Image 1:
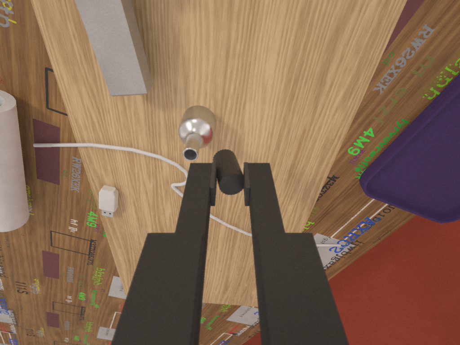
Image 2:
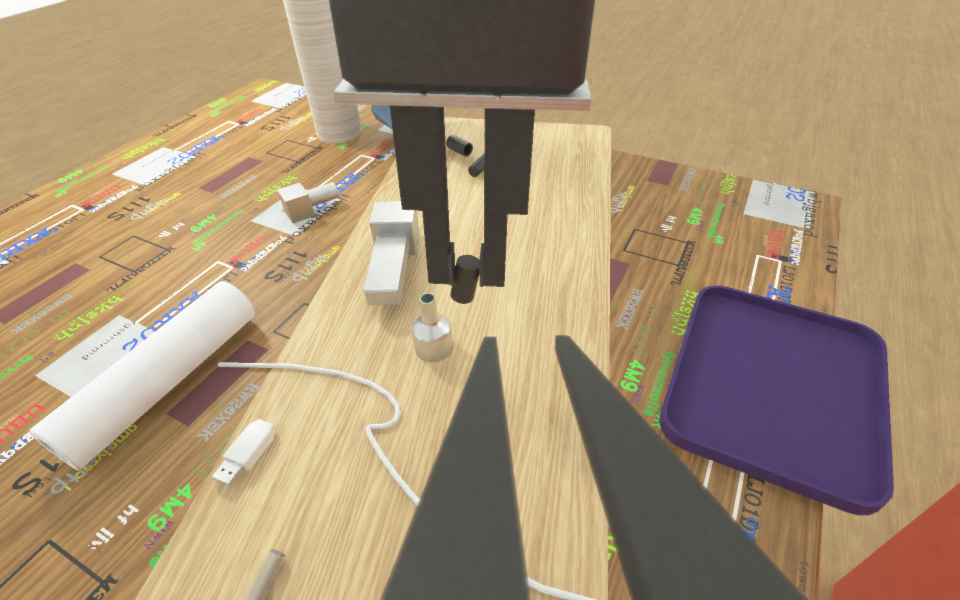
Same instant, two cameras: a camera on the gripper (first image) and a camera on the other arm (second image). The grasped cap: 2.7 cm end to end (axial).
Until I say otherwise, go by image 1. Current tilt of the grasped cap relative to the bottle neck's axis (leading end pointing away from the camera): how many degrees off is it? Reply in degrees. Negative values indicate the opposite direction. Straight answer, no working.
6
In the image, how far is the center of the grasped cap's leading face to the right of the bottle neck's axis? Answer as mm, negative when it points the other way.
22.3
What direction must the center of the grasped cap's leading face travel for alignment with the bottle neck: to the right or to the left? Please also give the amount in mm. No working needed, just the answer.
Left, 22.3 mm
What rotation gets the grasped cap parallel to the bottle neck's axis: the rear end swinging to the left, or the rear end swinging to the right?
Left
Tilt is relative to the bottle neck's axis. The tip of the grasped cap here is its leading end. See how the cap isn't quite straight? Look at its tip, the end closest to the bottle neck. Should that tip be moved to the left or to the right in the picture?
Right
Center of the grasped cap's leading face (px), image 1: [224, 159]
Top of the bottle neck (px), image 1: [190, 154]
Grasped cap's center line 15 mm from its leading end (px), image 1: [228, 172]
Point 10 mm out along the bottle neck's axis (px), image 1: [188, 163]
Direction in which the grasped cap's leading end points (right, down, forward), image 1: [-0.18, -0.56, 0.81]
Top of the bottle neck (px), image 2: [427, 298]
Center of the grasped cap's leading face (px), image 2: [461, 295]
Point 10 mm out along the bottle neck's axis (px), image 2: [425, 286]
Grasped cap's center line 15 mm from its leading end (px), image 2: [465, 277]
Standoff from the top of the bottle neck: 3.6 mm
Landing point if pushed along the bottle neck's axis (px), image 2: [462, 300]
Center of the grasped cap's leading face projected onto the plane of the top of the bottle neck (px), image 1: [224, 156]
